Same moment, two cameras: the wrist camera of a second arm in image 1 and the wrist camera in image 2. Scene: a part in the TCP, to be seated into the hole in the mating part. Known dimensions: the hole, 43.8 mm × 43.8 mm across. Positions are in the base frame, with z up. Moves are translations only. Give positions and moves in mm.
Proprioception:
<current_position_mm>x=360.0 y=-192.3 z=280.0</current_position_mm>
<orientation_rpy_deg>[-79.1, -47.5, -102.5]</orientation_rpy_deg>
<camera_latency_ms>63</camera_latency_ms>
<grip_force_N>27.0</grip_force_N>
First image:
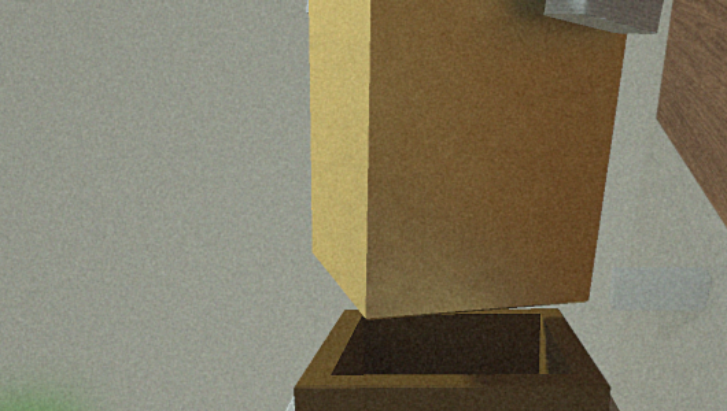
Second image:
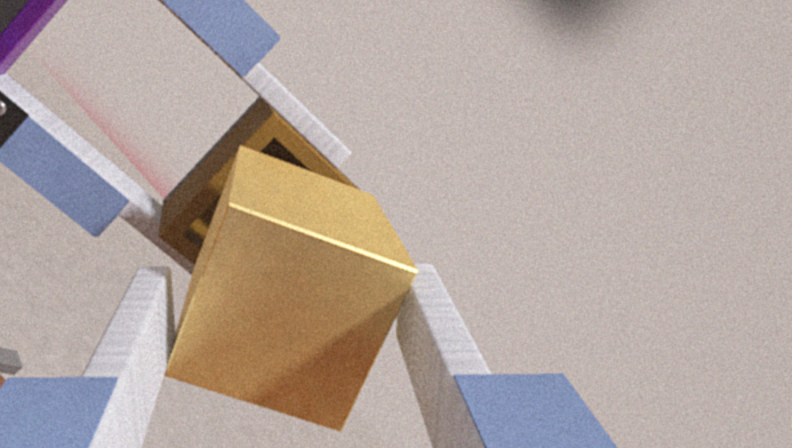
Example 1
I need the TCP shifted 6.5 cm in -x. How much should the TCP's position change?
x=-65.0 y=0.0 z=0.0
